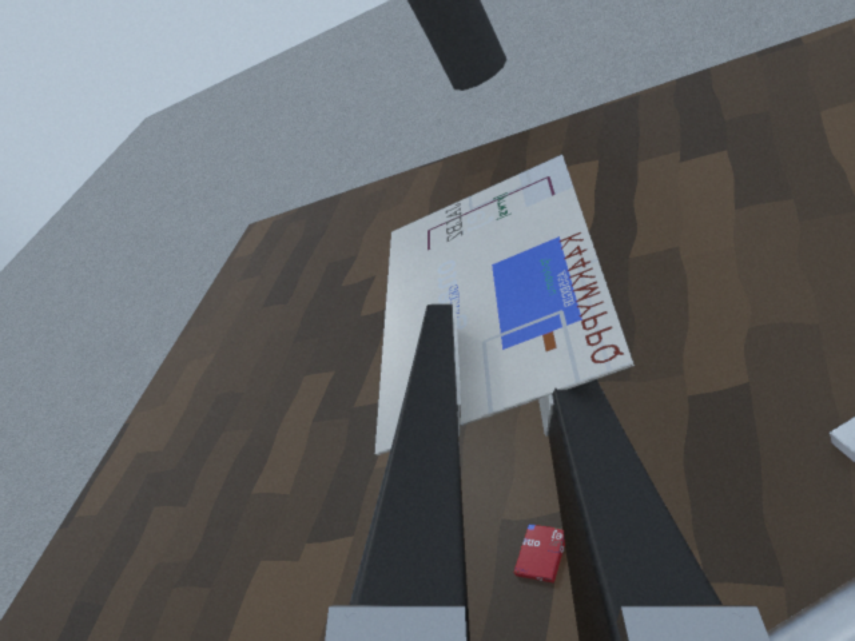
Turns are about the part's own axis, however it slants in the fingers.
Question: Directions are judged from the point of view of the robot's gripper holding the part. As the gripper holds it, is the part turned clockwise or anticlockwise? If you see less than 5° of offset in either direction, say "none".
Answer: Anticlockwise

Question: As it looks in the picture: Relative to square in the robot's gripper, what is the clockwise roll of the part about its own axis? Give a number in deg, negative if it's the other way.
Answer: -27

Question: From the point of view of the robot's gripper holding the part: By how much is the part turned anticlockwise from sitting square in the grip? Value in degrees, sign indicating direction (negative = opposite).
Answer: +27

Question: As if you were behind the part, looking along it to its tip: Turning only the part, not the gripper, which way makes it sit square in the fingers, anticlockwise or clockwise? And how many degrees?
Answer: 27° clockwise
